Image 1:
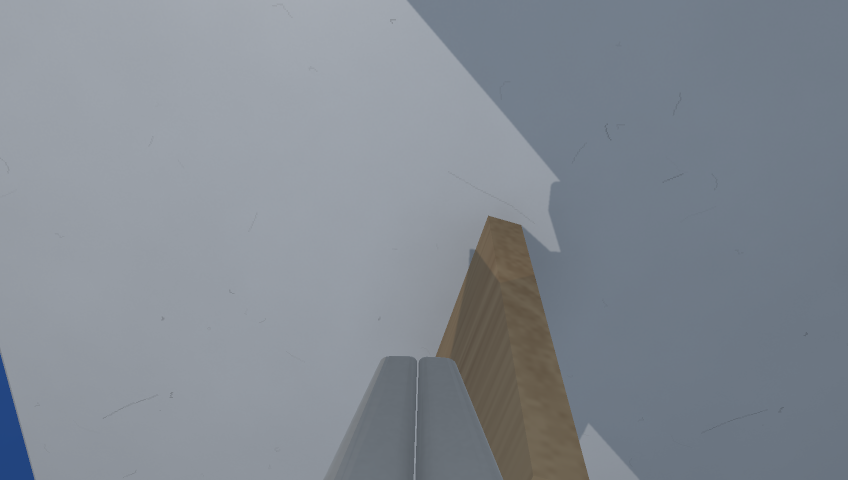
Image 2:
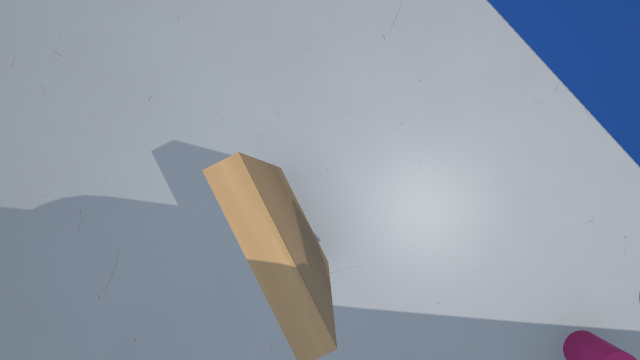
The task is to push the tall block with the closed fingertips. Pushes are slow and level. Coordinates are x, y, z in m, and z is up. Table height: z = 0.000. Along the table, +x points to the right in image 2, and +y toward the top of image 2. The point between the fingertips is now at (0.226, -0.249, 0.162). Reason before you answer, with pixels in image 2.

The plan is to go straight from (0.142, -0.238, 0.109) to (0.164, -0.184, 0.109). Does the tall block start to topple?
Center of mass: (287, 232)
Path: (237, 344) to (298, 196)
The push is 0.109 m up, and the edge of the base is 0.007 m past the center of mass.
Tipping takes table friction over about 0.1, and most tables have more.
Answer: Yes
